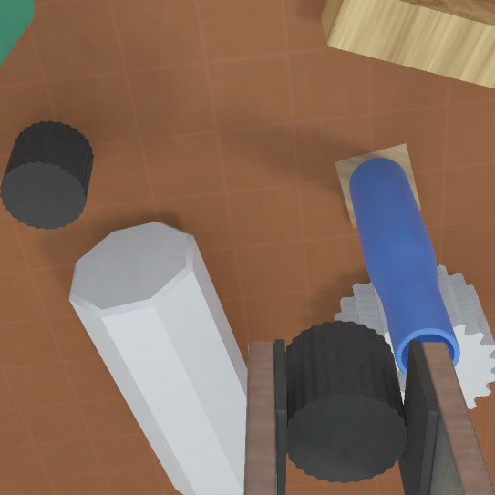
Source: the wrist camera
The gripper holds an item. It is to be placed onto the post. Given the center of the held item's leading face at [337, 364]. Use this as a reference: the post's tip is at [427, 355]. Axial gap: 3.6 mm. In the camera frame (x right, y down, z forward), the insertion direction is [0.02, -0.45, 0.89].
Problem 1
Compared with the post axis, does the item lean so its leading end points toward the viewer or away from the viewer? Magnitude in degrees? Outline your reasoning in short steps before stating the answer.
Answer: Leading end at [337, 364]
10 mm back along its center line: [342, 411]
If it were straight, that would be at [343, 406]
The difference has a component of 4.3 px away from the viewer
At about 5.5 px/mm, that's 4.3 / 5.5 = 0.8 mm
Its tail end leans asin(0.8 / 10) = 5° that way, so its leading end points toward the viewer
Answer: Toward, 5°

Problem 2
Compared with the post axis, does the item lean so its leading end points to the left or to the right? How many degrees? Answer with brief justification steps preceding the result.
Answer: Leading end at [337, 364]
10 mm back along its center line: [342, 411]
If it were straight, that would be at [343, 406]
The difference has a component of 1.6 px to the left
At about 6.92 px/mm, that's 1.6 / 6.92 = 0.2 mm
Its tail end leans asin(0.2 / 10) = 1° that way, so its leading end points to the right
Answer: Right, 1°

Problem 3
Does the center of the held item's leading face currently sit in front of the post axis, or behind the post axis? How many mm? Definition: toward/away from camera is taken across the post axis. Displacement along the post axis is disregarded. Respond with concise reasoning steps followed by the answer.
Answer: Leading end at [337, 364], post at [427, 355]
Gap along the axis ≈ 3.6 mm
Pushed straight on, it lands at [336, 351]
Its miss has a component of 21.4 px toward the viewer
Scale that way ≈ 5.15 px/mm
Offset = 21.4 / 5.15 = 4.2 mm
Answer: In front, 4.2 mm

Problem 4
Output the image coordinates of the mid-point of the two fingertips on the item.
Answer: [343, 402]

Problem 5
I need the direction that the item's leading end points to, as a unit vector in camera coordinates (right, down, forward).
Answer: [0.02, -0.52, 0.86]
